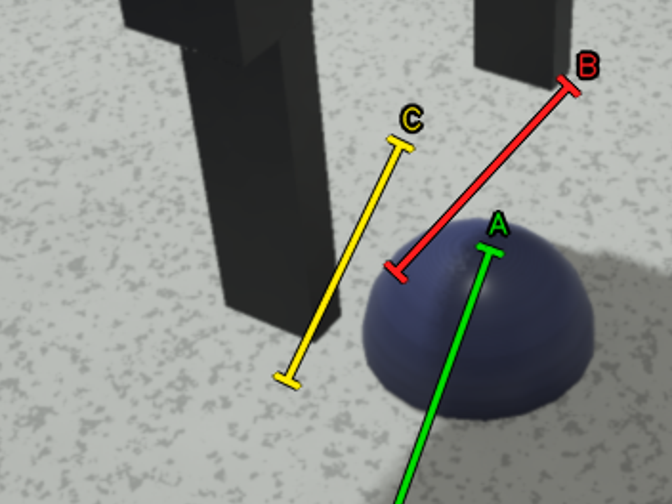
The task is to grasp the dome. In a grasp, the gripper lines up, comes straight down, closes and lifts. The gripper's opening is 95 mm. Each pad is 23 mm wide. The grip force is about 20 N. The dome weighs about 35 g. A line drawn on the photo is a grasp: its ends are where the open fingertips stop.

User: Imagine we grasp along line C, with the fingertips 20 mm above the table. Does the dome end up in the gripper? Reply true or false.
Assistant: false
